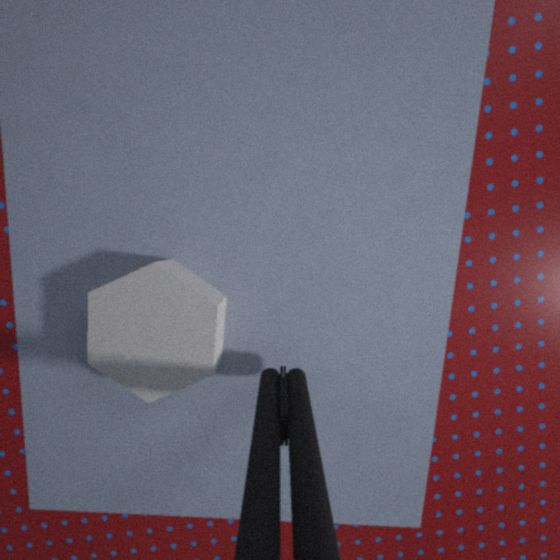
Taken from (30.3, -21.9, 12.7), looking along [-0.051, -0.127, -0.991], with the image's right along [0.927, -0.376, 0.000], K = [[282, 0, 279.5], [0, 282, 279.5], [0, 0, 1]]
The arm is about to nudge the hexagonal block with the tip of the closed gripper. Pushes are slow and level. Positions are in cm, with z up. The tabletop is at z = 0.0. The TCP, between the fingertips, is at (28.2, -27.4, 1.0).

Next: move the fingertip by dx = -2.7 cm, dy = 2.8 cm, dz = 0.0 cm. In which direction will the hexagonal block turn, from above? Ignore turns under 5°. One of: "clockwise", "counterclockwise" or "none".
none
